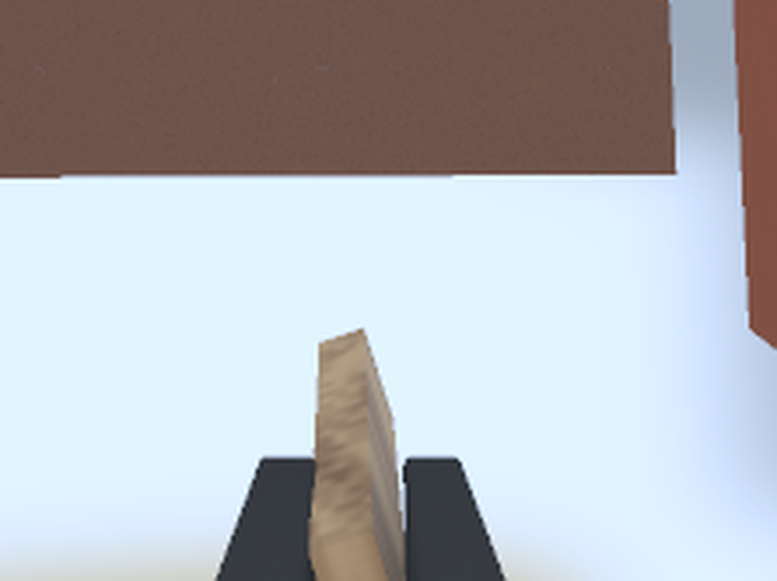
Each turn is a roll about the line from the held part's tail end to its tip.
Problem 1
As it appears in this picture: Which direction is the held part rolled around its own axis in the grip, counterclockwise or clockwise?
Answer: Counterclockwise

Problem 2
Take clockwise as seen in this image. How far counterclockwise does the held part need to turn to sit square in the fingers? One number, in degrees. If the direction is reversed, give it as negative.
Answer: -18
